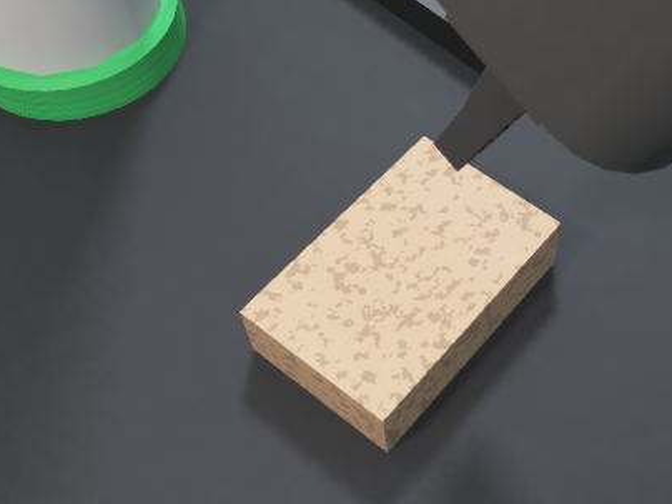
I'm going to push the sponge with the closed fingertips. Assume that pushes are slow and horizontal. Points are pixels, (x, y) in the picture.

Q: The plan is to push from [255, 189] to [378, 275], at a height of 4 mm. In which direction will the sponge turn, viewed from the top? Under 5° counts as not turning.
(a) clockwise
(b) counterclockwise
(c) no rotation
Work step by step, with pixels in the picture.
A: In the picture, it goes mostly right.
The center of mass is at [406, 286]. Projected to the push's height, it's at [407, 298].
The push's line passes through the center of mass.
Pushing right, through the center of mass, slides it with almost no turn.
Answer: c
